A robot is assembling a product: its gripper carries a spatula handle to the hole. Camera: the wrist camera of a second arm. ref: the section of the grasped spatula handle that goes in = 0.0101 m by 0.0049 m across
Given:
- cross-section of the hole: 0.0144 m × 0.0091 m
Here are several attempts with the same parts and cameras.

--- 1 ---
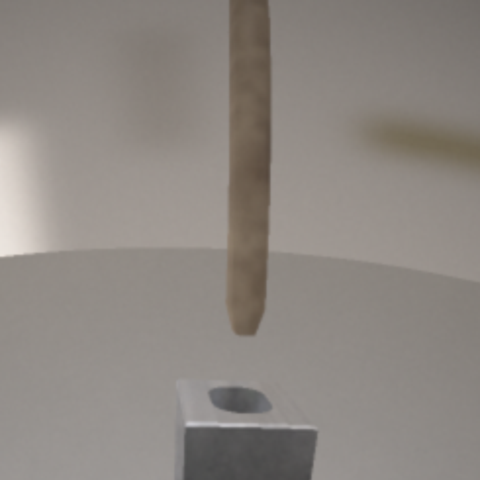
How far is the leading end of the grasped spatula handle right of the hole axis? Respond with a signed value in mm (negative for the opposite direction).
0.0
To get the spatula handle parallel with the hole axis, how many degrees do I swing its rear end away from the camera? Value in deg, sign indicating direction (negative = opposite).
0
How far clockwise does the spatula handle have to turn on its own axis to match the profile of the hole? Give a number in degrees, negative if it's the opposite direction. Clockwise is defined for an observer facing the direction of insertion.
0
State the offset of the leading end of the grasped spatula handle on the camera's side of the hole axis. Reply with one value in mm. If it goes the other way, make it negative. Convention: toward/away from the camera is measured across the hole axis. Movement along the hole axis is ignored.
0.0

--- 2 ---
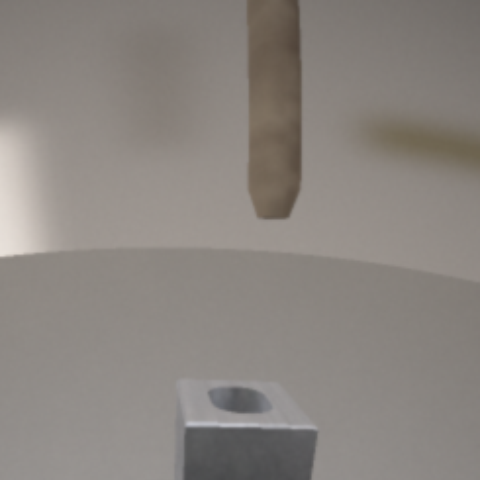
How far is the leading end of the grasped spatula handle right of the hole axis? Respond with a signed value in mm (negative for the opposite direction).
3.3
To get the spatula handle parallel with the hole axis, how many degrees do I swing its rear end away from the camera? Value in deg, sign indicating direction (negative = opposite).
0
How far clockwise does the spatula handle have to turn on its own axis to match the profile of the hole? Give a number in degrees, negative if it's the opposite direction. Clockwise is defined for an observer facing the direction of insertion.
8
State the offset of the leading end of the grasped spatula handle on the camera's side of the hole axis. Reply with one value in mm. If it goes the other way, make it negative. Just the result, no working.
6.2

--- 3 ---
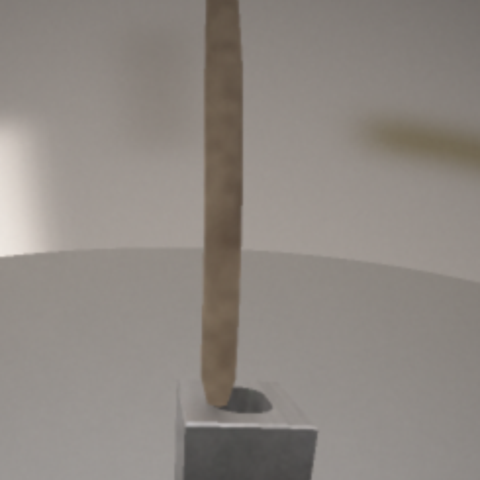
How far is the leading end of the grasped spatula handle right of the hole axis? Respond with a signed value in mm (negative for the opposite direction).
-3.4
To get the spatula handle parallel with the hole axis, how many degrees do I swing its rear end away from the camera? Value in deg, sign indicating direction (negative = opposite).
0
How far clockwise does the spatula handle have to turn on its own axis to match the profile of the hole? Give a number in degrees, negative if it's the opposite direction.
-5
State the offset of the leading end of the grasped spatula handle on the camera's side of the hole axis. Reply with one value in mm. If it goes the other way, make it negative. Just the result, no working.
3.5

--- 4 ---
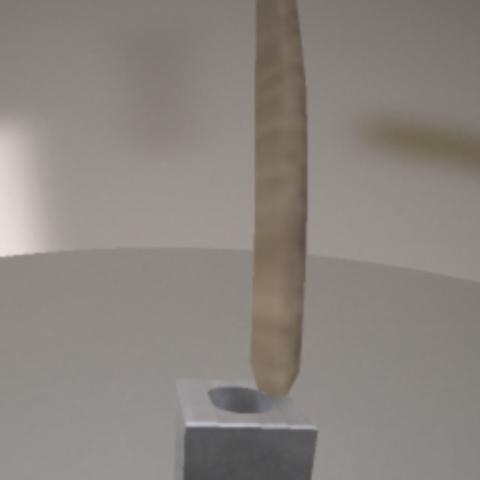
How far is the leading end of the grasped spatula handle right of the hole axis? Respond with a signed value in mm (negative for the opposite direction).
5.0
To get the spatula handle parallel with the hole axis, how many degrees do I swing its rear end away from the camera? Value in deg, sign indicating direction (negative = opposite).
-4
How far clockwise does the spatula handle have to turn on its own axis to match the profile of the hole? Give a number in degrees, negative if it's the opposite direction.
19
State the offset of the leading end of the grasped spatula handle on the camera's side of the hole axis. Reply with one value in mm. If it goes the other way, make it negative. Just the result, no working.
-1.9
